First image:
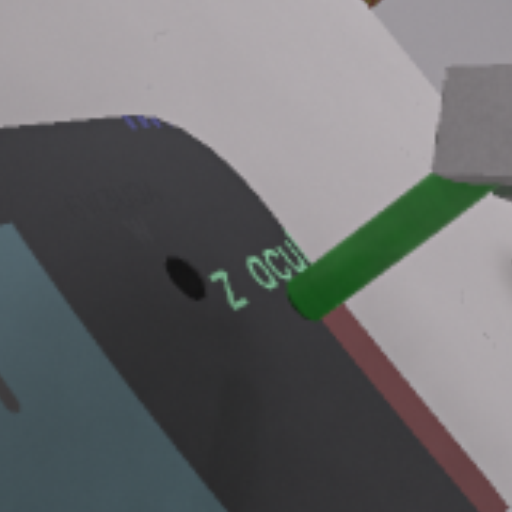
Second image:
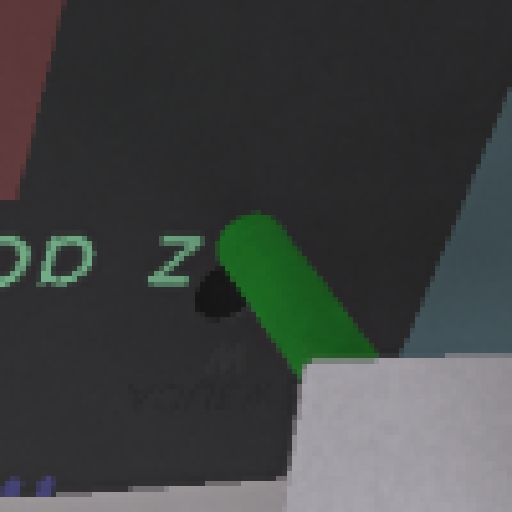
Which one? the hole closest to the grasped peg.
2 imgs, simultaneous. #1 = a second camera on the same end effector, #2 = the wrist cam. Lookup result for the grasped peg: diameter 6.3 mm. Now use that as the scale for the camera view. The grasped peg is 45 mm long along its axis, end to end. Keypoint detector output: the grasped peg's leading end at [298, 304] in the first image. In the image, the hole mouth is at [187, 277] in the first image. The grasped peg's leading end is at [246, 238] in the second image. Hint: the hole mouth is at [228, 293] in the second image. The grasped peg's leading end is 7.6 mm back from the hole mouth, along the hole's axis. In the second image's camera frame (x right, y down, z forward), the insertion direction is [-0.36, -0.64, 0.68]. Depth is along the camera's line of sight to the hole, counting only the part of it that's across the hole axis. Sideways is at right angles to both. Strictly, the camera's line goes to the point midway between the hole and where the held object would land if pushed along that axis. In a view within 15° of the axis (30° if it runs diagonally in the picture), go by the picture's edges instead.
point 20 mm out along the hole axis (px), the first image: [298, 178]
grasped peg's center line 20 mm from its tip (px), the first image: [422, 211]
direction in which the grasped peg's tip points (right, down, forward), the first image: [-0.76, 0.61, 0.22]
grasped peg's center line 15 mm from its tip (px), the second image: [313, 332]
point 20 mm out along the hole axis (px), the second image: [316, 420]
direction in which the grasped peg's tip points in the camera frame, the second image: [-0.31, -0.61, 0.73]
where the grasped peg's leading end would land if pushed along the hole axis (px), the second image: [213, 194]
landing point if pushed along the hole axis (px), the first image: [257, 337]
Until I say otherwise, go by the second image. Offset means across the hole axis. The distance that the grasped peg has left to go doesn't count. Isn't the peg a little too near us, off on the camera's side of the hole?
Yes
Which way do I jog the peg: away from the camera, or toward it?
away
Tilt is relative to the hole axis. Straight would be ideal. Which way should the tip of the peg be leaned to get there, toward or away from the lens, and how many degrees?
Toward the lens, 4°
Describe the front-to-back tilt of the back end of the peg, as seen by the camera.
Leaning toward the camera
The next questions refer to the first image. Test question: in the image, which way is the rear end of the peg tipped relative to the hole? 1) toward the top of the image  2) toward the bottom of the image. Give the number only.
2
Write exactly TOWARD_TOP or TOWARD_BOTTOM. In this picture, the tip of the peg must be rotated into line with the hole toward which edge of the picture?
TOWARD_BOTTOM
